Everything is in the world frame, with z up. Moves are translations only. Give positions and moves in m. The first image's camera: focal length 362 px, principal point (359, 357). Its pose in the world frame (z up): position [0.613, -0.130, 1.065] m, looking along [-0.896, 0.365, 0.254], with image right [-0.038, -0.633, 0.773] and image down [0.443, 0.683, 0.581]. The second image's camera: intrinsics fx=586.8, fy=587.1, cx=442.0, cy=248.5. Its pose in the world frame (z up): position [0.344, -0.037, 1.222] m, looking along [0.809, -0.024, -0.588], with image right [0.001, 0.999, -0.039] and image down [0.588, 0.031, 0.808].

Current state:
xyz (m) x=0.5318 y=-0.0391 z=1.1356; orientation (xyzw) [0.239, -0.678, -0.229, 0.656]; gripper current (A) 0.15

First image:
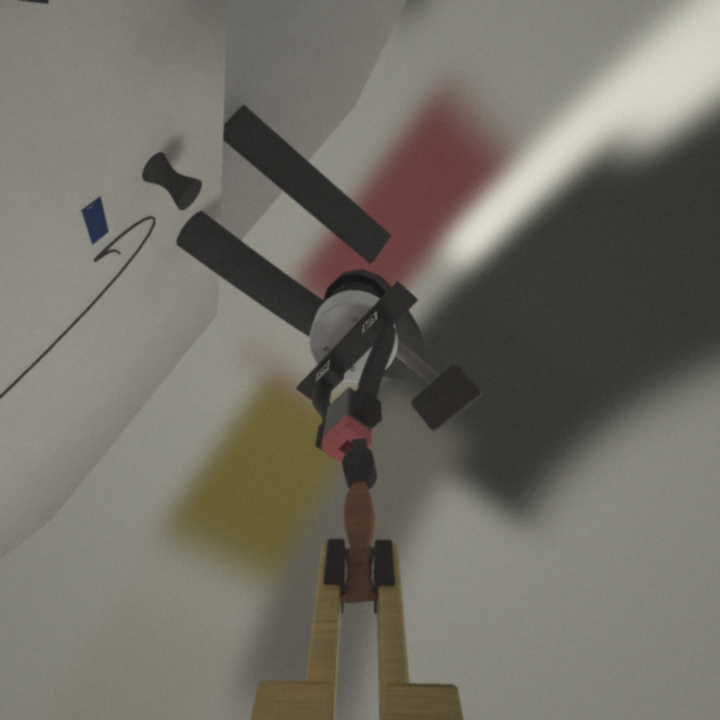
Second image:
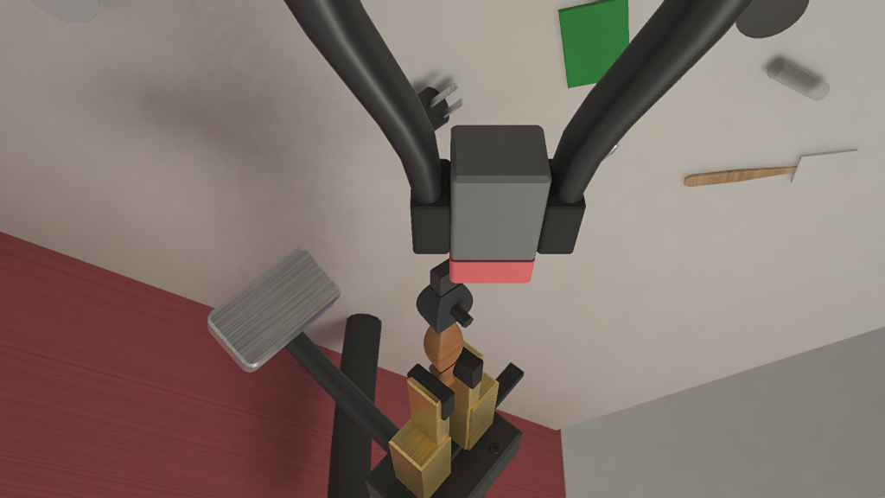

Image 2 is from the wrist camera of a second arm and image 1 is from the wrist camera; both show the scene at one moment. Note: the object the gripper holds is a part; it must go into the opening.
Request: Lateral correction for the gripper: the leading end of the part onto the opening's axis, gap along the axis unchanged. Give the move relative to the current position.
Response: x=0.0000 y=0.0112 z=0.0002
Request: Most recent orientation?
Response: [0.239, -0.678, -0.229, 0.656]
